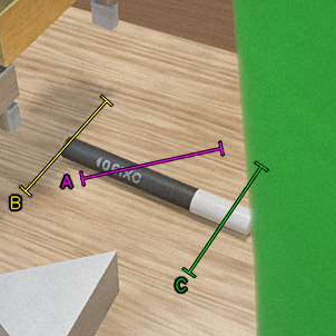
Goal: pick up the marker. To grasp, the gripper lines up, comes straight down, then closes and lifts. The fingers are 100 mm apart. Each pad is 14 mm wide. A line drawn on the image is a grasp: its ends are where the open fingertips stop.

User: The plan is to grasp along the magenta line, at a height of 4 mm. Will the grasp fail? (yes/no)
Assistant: no
